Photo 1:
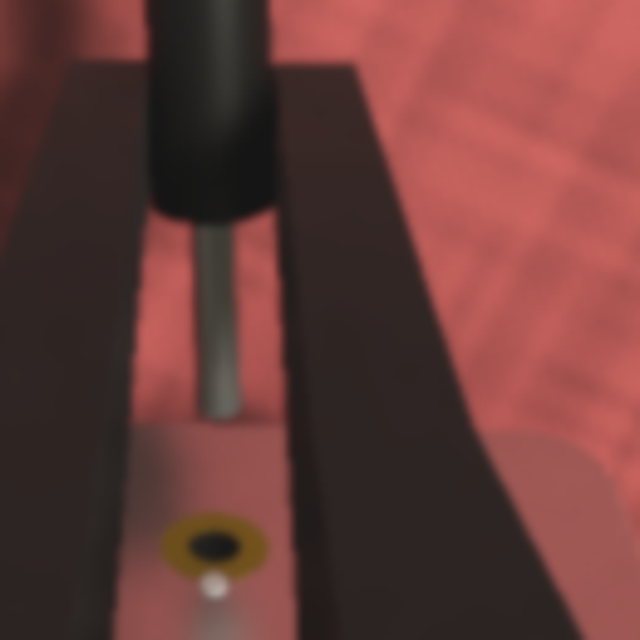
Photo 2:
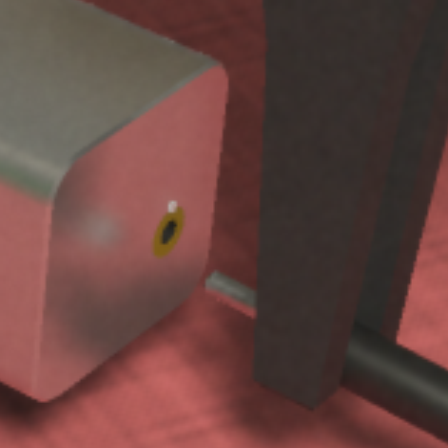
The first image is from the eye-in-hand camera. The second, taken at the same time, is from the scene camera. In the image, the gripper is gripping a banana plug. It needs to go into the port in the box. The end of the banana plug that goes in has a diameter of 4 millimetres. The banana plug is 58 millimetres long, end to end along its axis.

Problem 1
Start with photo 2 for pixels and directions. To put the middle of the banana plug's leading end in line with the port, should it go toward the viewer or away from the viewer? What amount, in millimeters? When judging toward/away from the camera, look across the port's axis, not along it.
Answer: toward, 3.0 mm
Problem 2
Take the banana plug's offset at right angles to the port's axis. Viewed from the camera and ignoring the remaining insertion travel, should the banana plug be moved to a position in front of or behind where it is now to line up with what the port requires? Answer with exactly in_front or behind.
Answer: in_front
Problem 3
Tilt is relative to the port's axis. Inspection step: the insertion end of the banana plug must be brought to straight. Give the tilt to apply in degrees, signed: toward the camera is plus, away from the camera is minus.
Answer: -5°
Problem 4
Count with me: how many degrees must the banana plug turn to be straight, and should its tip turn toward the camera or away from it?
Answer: 5 degrees, away from the camera.
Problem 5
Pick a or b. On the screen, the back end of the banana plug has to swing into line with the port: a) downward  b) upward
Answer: b
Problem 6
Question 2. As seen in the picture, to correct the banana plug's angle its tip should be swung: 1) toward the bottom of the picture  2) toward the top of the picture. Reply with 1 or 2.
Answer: 1
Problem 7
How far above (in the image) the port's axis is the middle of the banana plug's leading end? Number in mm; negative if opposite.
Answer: -4.2
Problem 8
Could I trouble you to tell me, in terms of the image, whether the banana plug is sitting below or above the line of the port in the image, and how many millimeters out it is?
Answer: Below, 4.2 mm
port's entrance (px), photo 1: (214, 546)
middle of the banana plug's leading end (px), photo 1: (219, 411)
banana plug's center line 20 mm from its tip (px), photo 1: (212, 179)
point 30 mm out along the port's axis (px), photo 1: (220, 203)
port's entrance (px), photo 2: (168, 232)
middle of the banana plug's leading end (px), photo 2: (209, 280)
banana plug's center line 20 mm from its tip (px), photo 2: (312, 334)
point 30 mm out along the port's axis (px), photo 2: (320, 304)
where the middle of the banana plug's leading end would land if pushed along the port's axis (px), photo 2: (164, 259)
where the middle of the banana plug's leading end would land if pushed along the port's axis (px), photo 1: (217, 508)
